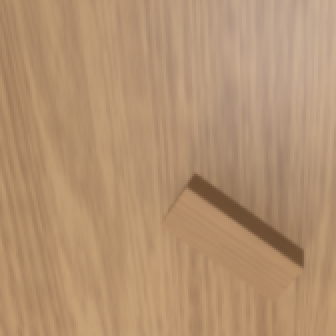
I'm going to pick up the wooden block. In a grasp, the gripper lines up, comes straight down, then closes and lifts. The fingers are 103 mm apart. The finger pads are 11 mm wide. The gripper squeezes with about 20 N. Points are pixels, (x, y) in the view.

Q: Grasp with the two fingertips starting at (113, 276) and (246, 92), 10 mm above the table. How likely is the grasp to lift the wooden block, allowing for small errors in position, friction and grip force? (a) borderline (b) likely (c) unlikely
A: a
